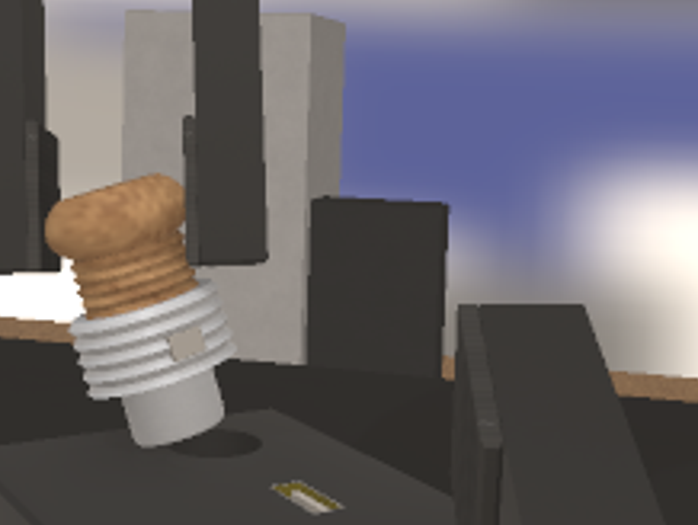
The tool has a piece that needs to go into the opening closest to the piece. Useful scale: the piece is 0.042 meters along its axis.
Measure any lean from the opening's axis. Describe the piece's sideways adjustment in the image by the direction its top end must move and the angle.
Right, 17°
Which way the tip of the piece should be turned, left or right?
It should be turned to the left.
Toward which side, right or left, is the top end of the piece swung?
left
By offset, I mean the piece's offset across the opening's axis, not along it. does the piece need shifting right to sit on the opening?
yes
